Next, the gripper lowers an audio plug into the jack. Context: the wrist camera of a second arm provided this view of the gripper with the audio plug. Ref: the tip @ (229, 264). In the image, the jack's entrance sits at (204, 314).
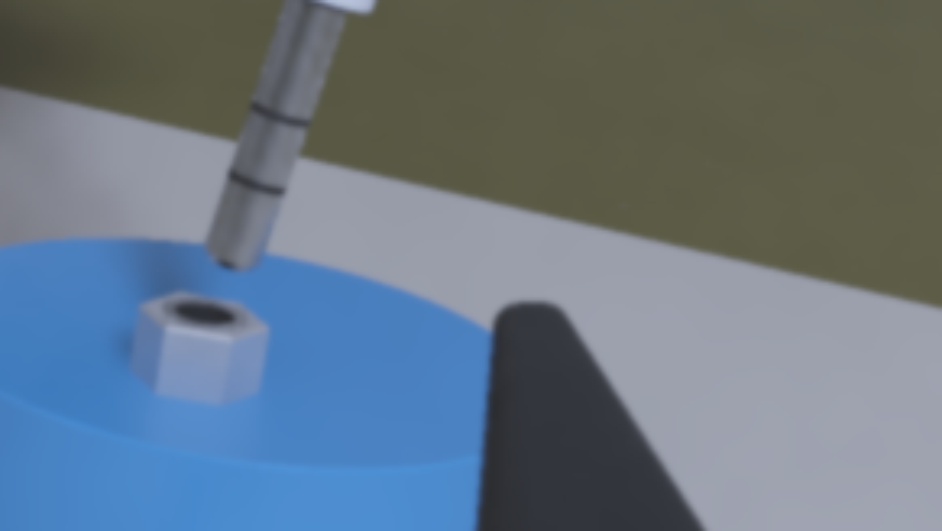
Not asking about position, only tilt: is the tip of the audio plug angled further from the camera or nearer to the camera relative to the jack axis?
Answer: nearer
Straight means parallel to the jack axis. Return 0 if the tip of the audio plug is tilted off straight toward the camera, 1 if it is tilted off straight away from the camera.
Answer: 0
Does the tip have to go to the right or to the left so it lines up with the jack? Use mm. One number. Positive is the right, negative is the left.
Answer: -2
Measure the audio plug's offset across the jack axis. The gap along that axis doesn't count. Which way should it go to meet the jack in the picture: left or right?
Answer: Left
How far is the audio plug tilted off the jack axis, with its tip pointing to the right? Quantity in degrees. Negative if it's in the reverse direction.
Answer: -9
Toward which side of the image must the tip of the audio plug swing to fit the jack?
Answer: Right
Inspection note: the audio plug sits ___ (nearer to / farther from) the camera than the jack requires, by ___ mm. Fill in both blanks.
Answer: Farther from, 2 mm
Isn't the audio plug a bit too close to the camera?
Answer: No
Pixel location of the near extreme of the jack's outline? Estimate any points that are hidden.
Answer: (203, 324)
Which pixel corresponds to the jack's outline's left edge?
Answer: (173, 309)
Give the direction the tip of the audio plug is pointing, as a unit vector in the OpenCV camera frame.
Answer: [-0.32, 0.90, 0.31]
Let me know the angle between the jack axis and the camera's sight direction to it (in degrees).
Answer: 71
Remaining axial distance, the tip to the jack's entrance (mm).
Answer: 5 mm
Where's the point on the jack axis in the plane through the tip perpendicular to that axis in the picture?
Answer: (212, 268)
